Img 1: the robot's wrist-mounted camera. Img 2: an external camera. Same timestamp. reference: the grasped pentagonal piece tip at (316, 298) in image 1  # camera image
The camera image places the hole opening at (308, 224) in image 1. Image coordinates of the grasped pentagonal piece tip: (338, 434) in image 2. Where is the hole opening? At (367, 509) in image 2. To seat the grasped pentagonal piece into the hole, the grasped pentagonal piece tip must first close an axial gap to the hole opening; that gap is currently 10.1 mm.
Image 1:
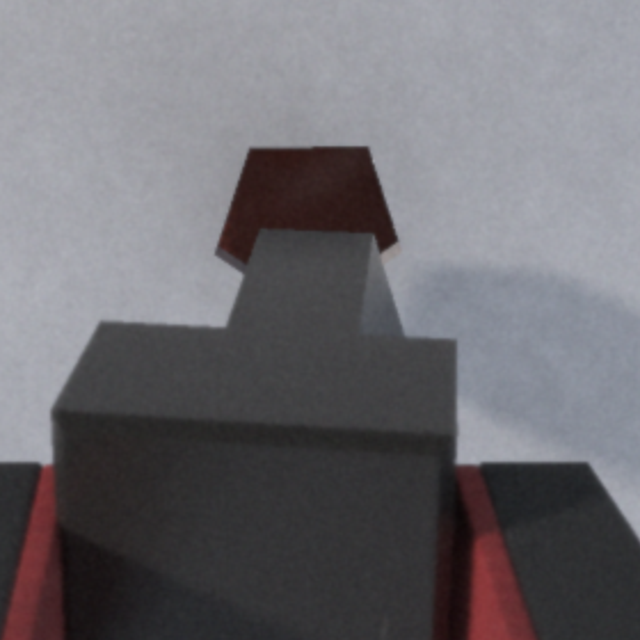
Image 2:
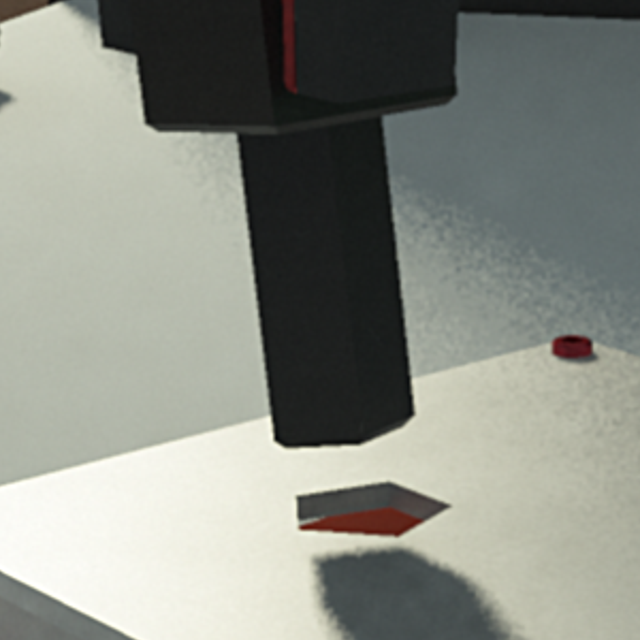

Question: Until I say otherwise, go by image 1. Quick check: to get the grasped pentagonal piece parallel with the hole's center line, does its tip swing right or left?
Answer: Left
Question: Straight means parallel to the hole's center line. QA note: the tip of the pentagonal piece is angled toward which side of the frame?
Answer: Right
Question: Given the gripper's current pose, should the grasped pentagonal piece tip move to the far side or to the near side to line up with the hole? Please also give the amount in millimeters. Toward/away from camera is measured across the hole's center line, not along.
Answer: 4.0 mm to the near side
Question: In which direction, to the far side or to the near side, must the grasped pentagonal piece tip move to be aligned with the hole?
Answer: Near side
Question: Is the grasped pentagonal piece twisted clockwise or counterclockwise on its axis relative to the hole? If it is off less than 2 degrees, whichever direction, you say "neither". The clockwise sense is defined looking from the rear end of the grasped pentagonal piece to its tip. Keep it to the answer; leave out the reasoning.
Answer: neither
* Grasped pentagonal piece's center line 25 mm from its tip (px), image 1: (290, 414)
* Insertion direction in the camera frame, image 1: [0.02, -0.33, 0.95]
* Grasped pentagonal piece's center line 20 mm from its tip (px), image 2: (318, 261)
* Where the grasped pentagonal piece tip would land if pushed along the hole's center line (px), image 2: (340, 518)
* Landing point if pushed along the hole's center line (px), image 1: (310, 261)
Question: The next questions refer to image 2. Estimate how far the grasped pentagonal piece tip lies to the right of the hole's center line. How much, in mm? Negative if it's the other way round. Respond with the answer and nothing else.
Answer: -3.0
